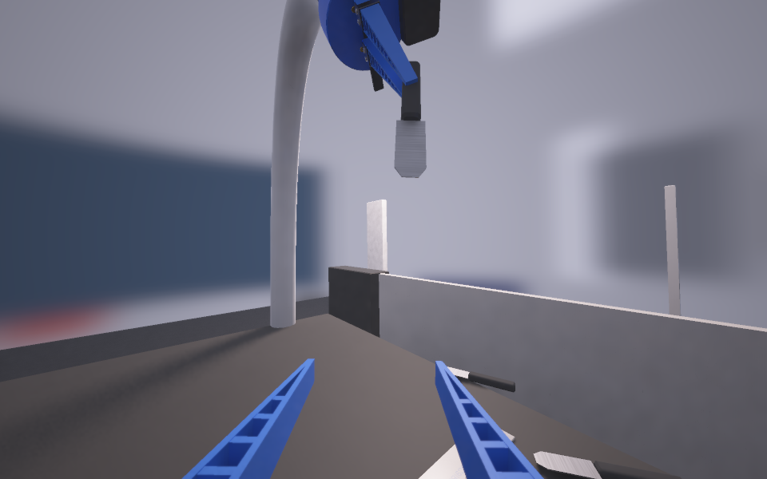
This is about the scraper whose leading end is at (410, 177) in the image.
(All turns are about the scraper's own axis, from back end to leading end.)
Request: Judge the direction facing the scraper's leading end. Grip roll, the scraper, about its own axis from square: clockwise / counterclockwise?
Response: clockwise
